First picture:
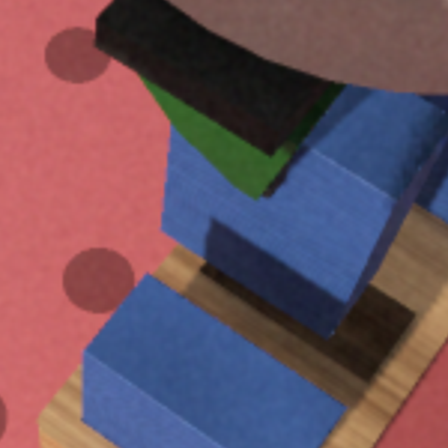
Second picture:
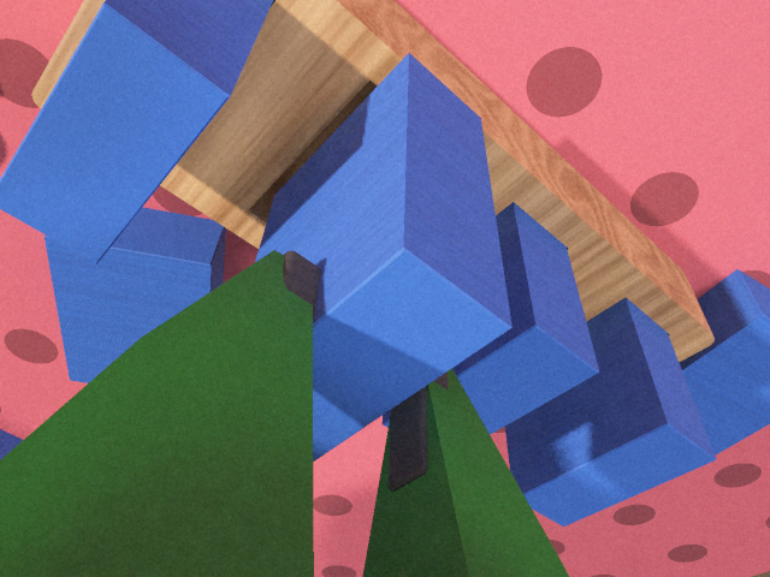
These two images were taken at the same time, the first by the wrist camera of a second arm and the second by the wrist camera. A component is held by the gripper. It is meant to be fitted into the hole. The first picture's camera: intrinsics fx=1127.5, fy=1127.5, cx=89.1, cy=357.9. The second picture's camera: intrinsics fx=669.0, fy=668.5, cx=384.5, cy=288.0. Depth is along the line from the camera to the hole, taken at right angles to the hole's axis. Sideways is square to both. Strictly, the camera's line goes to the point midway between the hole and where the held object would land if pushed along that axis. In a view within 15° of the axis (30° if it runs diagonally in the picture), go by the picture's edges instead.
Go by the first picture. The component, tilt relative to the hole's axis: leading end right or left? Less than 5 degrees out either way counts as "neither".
neither
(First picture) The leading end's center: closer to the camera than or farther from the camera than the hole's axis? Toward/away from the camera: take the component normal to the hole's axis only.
farther
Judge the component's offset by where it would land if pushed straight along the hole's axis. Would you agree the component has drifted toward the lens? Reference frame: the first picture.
No
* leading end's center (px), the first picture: (267, 252)
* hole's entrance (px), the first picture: (307, 292)
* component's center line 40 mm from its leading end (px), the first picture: (298, 150)
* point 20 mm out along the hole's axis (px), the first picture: (326, 249)
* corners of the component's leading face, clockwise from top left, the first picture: (211, 168), (376, 273), (327, 341), (160, 231)
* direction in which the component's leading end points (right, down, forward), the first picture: [0.01, 0.36, 0.93]
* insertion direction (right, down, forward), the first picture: [0.00, 0.36, 0.93]
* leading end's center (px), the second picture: (372, 157)
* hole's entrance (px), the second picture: (340, 177)
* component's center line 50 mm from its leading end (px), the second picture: (354, 333)
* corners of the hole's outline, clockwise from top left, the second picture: (370, 79), (441, 140), (316, 256), (248, 210)
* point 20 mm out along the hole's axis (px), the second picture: (331, 233)
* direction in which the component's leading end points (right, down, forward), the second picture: [0.04, -0.66, 0.75]
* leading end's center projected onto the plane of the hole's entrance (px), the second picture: (374, 144)
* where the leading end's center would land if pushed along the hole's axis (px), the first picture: (263, 263)
